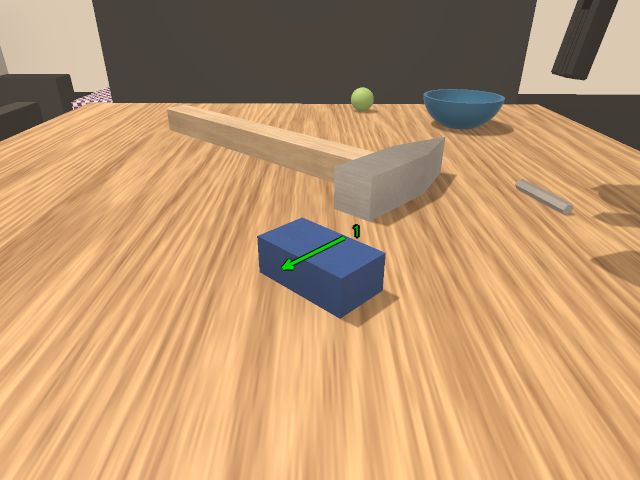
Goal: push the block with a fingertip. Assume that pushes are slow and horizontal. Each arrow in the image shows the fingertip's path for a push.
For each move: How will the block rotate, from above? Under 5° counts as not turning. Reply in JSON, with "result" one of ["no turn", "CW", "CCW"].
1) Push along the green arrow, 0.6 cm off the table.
{"result": "CCW"}
